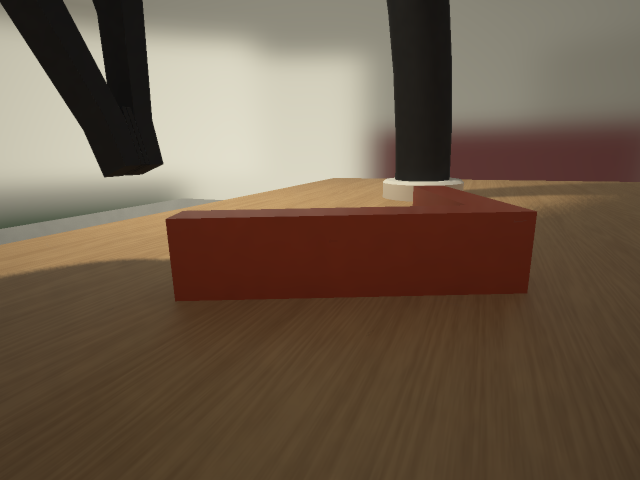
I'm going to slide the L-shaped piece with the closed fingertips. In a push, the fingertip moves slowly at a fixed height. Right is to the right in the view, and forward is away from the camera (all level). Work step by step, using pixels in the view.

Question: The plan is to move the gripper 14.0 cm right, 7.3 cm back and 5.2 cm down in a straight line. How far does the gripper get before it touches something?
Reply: Path of the gripper's tip: (134, 170) to (496, 347)
Height above the table: 4.7 cm to -0.5 cm
After 4.6 cm, a finger hits the L-shaped piece at (183, 211).
Answer: About 4.6 cm
